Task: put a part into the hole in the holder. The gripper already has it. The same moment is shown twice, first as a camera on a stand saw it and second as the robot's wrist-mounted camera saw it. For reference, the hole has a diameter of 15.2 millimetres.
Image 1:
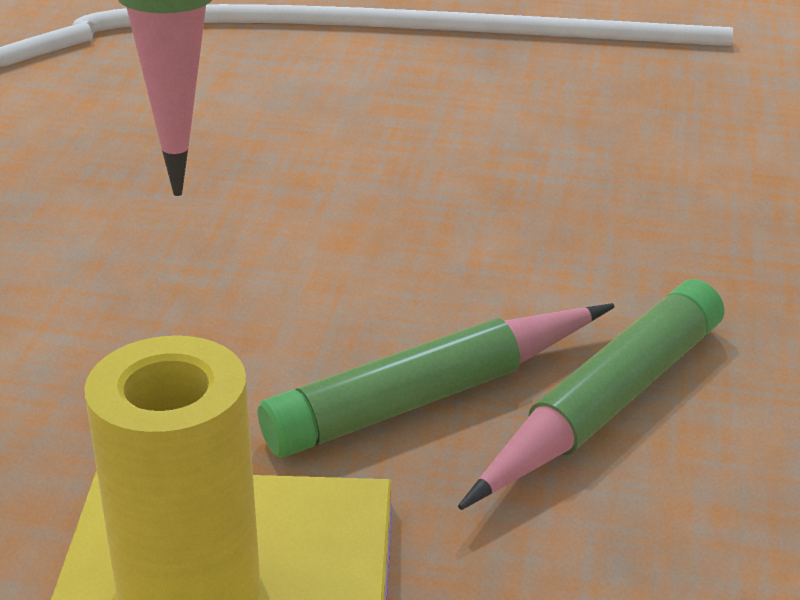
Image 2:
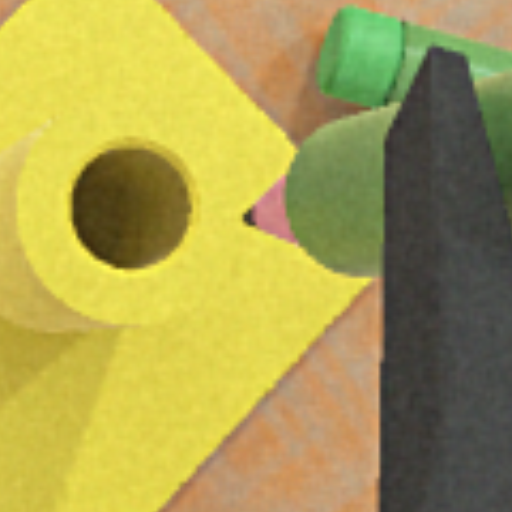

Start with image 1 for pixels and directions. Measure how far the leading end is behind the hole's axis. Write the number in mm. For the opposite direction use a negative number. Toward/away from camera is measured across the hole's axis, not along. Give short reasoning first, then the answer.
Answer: Image 1: leading end at (177, 194), hole at (165, 381)
Image 2: leading end at (248, 217), hole at (132, 207)
Let g be the gap along the axis, d the offset away from image 1's camera, and s the offset to the right in image 1
s ≈ 5.3 mm
In image 1 it looks 30.0 mm out along the axis: 0.8 g + 0.59 d - 0.01 s = 30.0
In image 2 it looks 4.9 mm across the axis (down is positive): -0.64 d + 0.77 s = 4.9
Solving: g = 38.5 mm, d = -1.3 mm
=> -1.3
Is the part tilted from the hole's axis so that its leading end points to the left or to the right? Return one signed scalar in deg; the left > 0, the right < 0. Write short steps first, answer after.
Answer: Leading end at (177, 194)
20 mm back along its center line: (170, 79)
If it were straight, that would be at (166, 80)
The difference has a component of 4.2 px to the right
At about 6.57 px/mm, that's 4.2 / 6.57 = 0.6 mm
Its rear end leans asin(0.6 / 20) = 2° that way, so its leading end points to the left
=> 2
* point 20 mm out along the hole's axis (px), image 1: (155, 287)
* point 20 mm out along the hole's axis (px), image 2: (171, 194)
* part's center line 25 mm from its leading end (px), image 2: (328, 203)
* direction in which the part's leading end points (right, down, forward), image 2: [-0.28, 0.11, 0.95]
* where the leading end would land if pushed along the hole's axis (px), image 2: (163, 239)
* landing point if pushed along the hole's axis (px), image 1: (196, 382)
